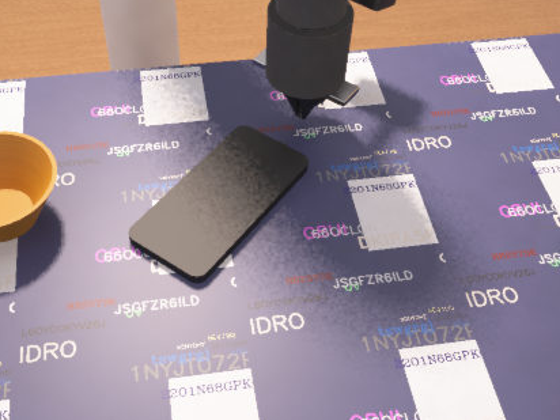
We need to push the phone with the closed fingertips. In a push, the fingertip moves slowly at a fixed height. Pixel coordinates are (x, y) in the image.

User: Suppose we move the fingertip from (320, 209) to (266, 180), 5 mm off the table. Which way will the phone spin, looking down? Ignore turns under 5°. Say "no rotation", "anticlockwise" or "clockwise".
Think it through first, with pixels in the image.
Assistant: In the image, it goes mostly left.
The center of mass is at (222, 198).
The push's line passes above the center of mass.
Pushing left, above the center of mass, turns it counterclockwise.
Answer: anticlockwise
